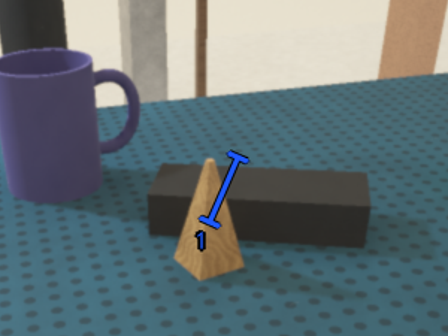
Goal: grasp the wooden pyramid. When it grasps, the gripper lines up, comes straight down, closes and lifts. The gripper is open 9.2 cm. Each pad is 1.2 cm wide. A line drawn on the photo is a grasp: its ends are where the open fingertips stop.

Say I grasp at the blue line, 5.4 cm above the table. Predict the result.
It slips out as the fingers close.
